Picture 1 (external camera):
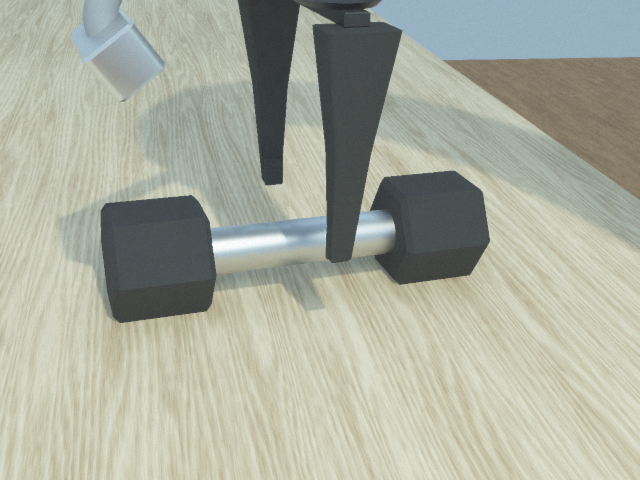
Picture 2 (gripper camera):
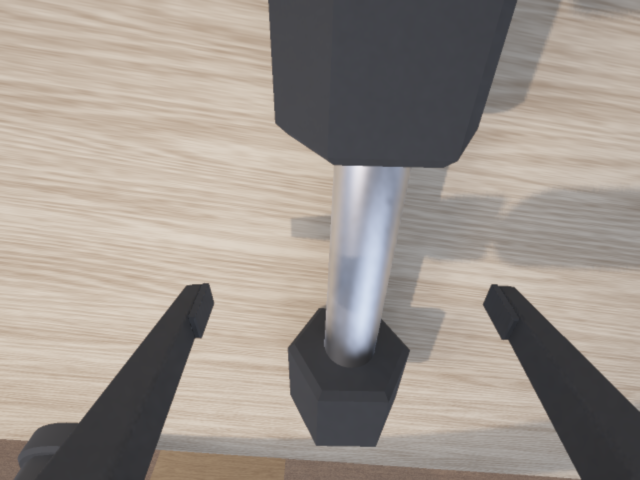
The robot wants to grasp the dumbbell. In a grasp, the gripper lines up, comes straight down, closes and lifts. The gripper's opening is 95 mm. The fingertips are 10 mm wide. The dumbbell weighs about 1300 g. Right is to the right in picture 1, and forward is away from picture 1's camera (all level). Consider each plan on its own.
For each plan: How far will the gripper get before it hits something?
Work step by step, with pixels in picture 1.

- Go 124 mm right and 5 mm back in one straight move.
Path of the gripper's tip: [301, 217] to [545, 228]
Height above the table: 42 mm to 42 mm
After 61 mm, a finger hits the dumbbell at [379, 189].
Answer: About 61 mm

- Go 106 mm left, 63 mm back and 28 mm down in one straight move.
Path of the gripper's tip: [301, 217] to [66, 322]
Height above the table: 42 mm to 13 mm
After 67 mm, a finger hits the dumbbell at [156, 231].
Answer: About 67 mm

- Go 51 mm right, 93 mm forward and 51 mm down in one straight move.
Path of the gripper's tip: [301, 217] to [382, 235]
Height above the table: 42 mm to -10 mm
After 64 mm, a finger hits the dumbbell at [401, 215].
Answer: About 64 mm
